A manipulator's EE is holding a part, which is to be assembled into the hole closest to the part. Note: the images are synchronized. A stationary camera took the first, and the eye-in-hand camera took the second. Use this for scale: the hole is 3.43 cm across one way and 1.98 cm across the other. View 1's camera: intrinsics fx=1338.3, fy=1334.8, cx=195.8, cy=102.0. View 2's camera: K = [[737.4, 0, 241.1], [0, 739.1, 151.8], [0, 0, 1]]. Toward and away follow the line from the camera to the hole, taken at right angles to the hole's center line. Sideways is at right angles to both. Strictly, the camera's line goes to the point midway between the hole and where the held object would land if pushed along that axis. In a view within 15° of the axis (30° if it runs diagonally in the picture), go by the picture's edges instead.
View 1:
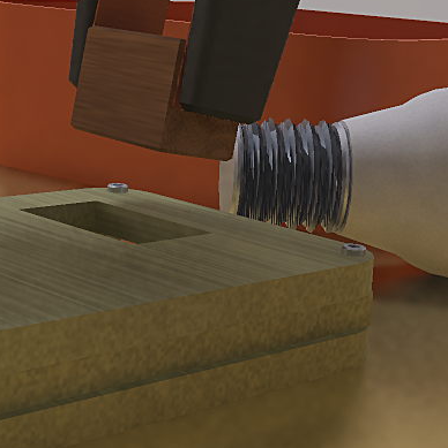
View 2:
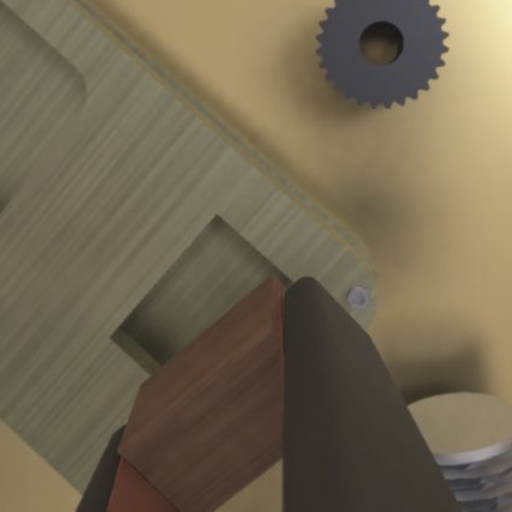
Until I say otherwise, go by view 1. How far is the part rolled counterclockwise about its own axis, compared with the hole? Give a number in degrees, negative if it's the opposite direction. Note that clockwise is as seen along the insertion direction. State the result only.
-7
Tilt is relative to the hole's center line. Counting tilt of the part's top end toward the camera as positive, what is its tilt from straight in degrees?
-5°
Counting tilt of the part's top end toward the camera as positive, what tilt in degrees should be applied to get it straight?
5°
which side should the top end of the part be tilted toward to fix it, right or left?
left
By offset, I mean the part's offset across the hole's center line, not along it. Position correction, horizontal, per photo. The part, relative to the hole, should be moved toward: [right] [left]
Left
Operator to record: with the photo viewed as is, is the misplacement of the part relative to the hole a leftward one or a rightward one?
Rightward
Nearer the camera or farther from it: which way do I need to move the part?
Nearer the camera.
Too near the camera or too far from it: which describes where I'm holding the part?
Too far from it.
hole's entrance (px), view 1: (113, 221)
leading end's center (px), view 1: (148, 144)
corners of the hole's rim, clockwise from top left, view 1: (17, 209), (96, 200), (213, 233), (133, 244)
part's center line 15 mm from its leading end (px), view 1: (162, 69)
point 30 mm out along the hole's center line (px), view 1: (122, 64)
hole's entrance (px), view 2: (198, 310)
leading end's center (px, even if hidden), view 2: (238, 362)
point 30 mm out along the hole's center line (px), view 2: (157, 370)
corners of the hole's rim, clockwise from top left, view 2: (216, 213), (293, 282), (181, 403), (108, 337)
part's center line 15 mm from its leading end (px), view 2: (233, 409)
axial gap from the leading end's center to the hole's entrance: 13.7 mm
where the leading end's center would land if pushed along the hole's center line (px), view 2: (250, 335)
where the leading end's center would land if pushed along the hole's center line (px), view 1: (144, 212)
